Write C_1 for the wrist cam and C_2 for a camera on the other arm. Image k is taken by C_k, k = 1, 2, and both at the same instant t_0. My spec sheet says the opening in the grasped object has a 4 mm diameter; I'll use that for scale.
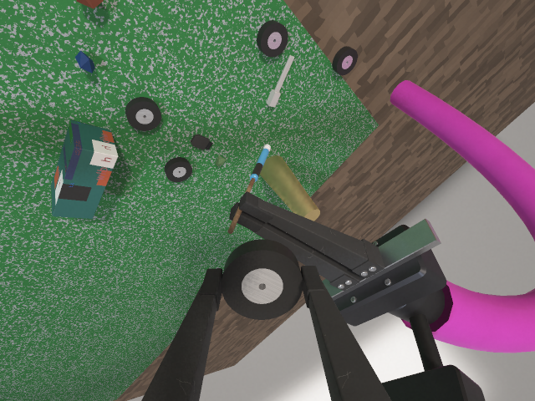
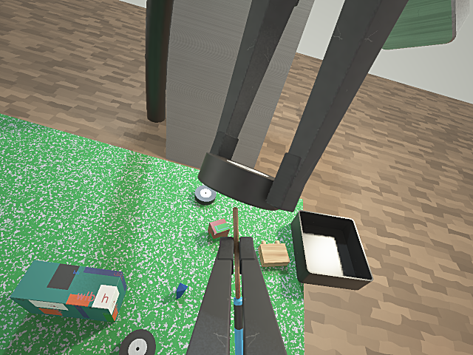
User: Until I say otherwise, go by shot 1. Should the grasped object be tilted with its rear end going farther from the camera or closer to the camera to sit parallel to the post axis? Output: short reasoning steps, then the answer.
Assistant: Leading end at [261, 272]
10 mm back along its center line: [262, 283]
If it were straight, that would be at [258, 287]
The difference has a component of 4.1 px closer to the camera
At about 1.1 px/mm, that's 4.1 / 1.1 = 3.7 mm
Its rear end leans asin(3.7 / 10) = 22° that way, so its leading end points farther from the camera
Answer: Farther
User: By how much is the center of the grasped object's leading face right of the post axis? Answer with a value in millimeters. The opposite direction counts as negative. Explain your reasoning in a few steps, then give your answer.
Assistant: Leading end at [261, 272], post at [229, 232]
Gap along the axis ≈ 14.0 mm
Pushed straight on, it lands at [266, 254]
Its miss has a component of 42.1 px right
Scale that way ≈ 1.65 px/mm
Offset = 42.1 / 1.65 = 25.5 mm
Answer: 25.5
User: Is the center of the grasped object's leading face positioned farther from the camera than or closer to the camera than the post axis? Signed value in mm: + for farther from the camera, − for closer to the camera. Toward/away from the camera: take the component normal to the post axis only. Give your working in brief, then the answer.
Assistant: Shot 1: leading end at [261, 272], post at [229, 232]
Shot 2: leading end at [238, 192], post at [235, 207]
Let g be the gap along the axis, d the offset away from shot 1's camera, and s the offset to the right in shot 1
s ≈ 25.5 mm
In shot 1 it looks 13.7 mm out along the axis: 0.74 g + 0.67 d - 0.07 s = 13.7
In shot 2 it looks 7.1 mm out along the axis: 0.97 g - 0.08 d - 0.23 s = 7.1
Solving: g = 14.0 mm, d = 7.7 mm
Answer: 7.7
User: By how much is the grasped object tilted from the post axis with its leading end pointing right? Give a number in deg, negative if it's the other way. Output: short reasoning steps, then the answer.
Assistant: Leading end at [261, 272]
10 mm back along its center line: [262, 283]
If it were straight, that would be at [258, 287]
The difference has a component of 2.2 px right
At about 1.83 px/mm, that's 2.2 / 1.83 = 1.2 mm
Its rear end leans asin(1.2 / 10) = 7° that way, so its leading end points left
Answer: -7
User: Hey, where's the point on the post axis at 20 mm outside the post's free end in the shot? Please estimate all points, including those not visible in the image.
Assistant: [218, 258]
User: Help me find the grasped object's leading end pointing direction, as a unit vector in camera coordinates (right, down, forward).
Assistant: [-0.03, -0.32, 0.95]
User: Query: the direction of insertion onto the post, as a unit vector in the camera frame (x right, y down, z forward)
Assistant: [0.20, -0.60, 0.78]
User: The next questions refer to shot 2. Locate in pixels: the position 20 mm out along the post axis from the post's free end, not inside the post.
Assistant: [234, 175]
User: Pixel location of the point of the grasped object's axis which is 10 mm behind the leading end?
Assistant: [245, 174]
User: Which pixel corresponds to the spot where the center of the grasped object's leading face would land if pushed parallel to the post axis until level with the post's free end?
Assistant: [238, 220]
